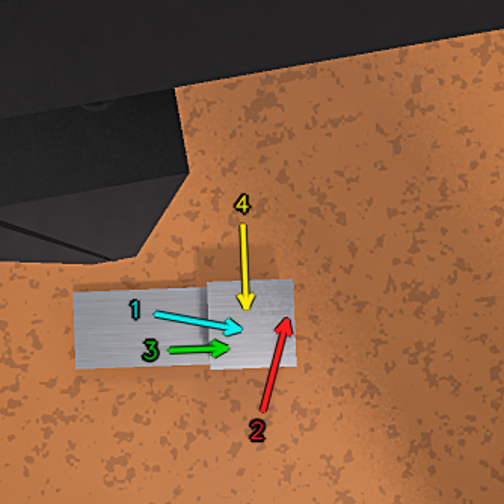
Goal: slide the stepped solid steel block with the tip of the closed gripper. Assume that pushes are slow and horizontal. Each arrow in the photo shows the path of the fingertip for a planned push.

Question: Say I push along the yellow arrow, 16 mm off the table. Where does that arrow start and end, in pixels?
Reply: From (243, 225) to (246, 307)

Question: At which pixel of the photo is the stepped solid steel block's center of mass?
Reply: (215, 325)

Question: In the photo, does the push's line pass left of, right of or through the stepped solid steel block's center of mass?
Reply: Right of it

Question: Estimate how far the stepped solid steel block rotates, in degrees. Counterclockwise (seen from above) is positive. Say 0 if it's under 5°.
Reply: -14
